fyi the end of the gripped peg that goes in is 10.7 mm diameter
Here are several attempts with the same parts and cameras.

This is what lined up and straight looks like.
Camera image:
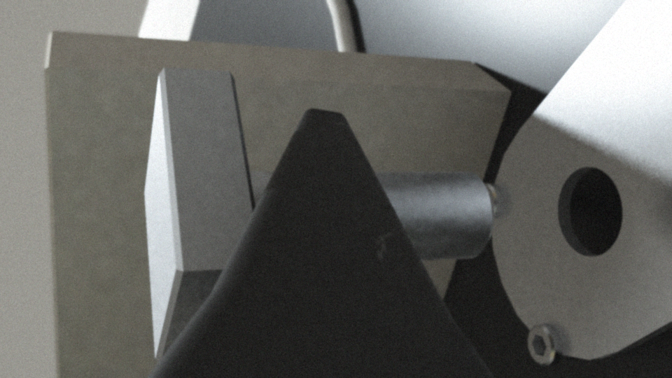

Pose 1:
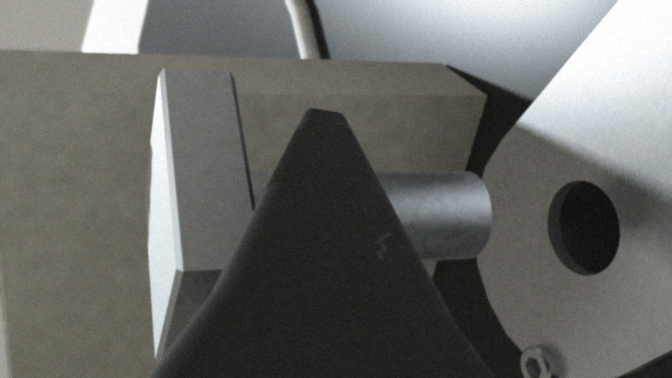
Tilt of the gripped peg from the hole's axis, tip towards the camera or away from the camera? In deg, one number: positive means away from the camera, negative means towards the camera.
-3

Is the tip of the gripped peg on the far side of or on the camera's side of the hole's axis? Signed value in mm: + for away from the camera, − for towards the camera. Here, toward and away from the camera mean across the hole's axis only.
4.1

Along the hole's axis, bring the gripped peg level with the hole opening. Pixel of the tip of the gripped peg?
[555, 207]

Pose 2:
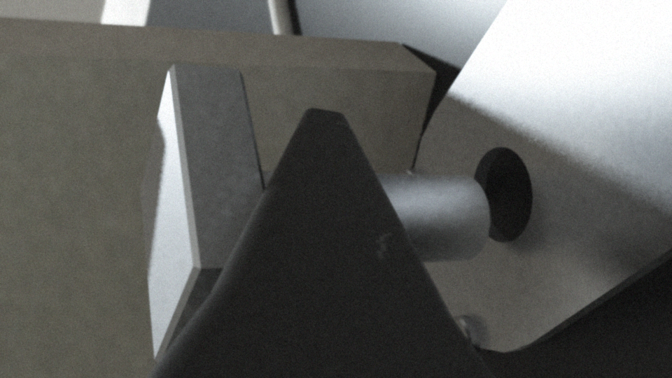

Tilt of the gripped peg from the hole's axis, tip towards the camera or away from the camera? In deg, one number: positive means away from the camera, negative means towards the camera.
2

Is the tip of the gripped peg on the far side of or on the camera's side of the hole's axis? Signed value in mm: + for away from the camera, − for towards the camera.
2.1

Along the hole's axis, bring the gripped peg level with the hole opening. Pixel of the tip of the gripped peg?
[491, 216]

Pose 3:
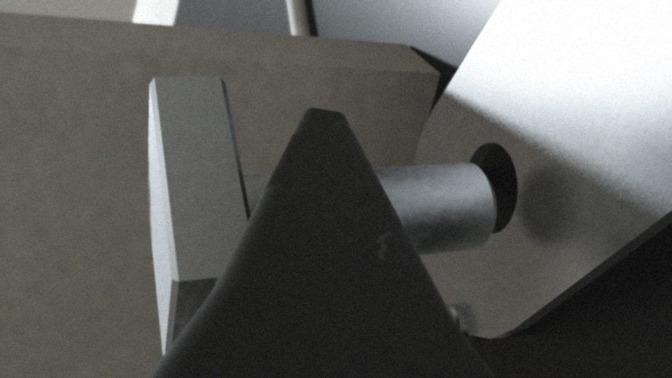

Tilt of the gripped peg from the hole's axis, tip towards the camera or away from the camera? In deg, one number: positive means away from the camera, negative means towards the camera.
-2

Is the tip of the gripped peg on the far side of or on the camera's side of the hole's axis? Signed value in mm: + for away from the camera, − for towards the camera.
-4.2

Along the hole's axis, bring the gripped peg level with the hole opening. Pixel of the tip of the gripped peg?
[509, 204]

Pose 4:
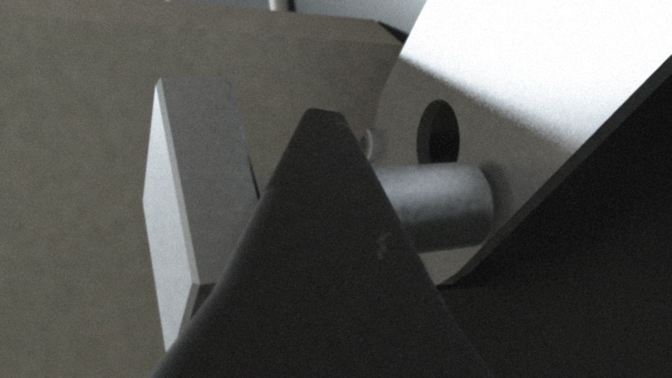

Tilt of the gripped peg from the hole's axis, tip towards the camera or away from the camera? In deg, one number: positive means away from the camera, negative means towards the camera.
2

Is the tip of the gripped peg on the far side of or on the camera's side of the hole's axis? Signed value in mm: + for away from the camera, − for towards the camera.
-10.0

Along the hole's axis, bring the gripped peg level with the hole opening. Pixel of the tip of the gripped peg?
[476, 203]

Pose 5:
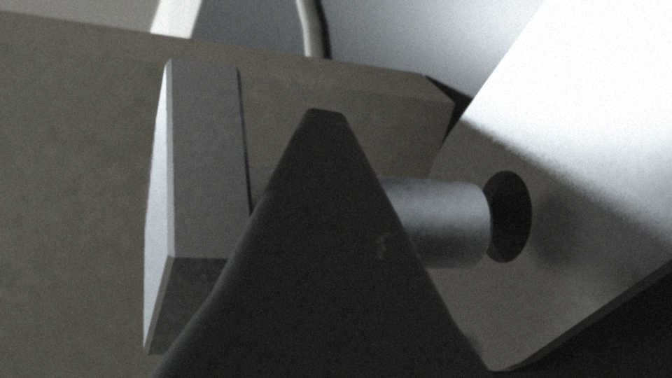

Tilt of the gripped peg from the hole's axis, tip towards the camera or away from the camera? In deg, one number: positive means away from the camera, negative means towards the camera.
-1

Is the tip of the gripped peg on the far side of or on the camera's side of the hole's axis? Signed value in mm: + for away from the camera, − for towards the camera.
-2.0

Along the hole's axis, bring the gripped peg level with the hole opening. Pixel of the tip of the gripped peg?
[511, 228]

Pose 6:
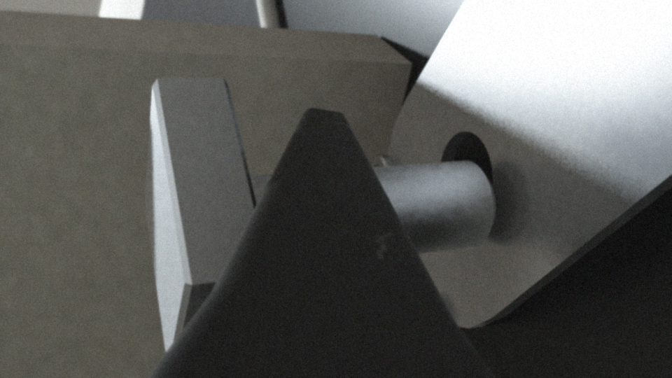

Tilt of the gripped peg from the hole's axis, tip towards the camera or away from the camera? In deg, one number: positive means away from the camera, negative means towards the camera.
-2

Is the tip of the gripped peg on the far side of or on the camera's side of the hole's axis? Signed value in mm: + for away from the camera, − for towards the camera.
-4.1

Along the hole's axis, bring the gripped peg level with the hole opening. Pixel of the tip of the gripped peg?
[484, 202]

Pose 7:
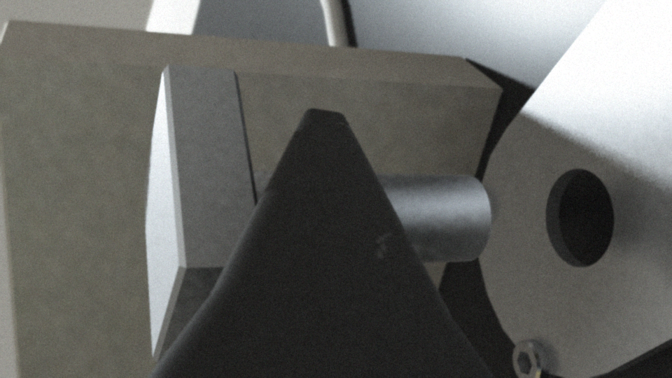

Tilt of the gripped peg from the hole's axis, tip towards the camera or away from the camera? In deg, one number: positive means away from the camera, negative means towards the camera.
2

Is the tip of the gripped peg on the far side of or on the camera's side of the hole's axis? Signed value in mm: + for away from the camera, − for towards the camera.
5.8

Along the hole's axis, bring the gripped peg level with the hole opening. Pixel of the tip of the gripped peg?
[546, 216]
